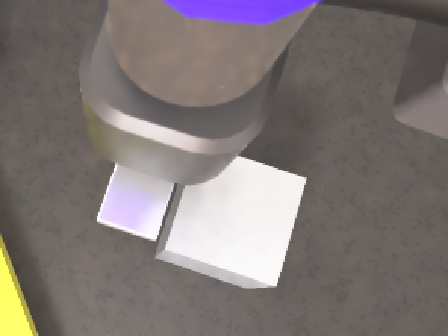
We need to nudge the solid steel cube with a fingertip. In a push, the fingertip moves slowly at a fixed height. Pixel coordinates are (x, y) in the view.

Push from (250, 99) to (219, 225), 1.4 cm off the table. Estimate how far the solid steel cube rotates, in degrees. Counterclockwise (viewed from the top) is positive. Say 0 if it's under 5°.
0
